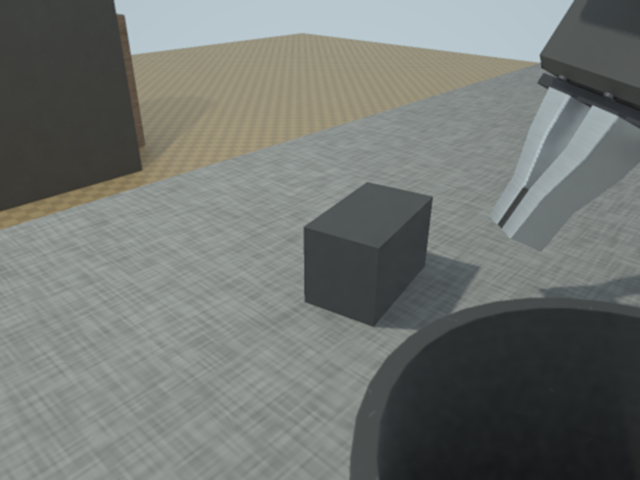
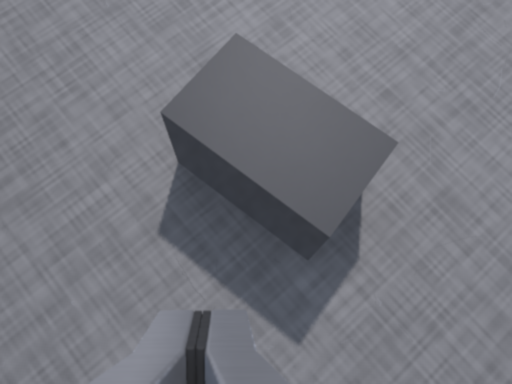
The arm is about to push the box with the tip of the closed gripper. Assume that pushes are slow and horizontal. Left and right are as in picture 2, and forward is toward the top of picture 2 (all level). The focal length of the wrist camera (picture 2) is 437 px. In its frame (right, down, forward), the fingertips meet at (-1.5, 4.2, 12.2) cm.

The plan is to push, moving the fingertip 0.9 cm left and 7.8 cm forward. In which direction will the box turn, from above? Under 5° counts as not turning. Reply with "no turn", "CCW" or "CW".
CW

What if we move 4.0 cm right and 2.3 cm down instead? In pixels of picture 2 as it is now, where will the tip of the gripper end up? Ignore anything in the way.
(327, 340)

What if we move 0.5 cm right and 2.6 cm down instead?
(224, 340)

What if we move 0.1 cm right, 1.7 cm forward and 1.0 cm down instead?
(211, 283)

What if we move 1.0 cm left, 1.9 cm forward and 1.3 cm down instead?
(177, 278)

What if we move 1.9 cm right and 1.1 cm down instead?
(268, 341)

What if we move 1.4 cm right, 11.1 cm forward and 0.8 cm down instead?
(253, 30)
